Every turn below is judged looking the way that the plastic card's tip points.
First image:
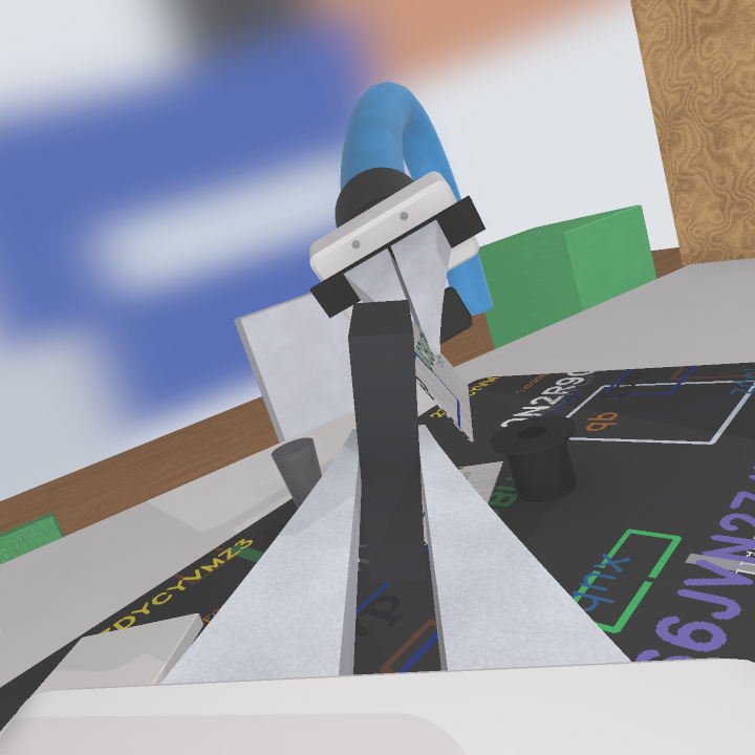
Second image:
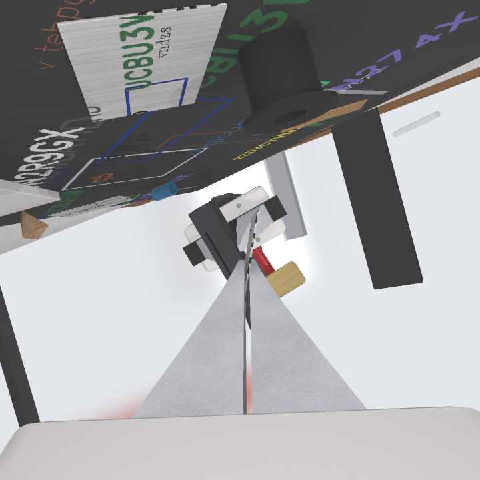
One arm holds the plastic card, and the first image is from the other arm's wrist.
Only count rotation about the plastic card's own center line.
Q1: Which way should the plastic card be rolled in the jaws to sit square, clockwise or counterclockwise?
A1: counterclockwise
